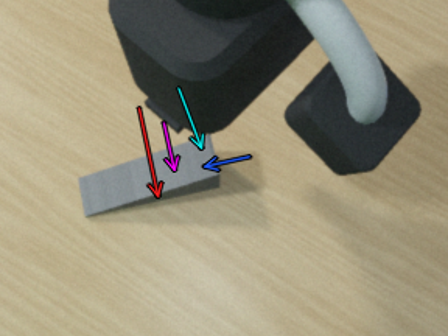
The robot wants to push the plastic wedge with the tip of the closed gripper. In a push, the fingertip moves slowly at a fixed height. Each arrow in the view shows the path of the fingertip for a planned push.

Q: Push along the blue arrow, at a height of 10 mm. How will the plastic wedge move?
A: It slides along with almost no turn.
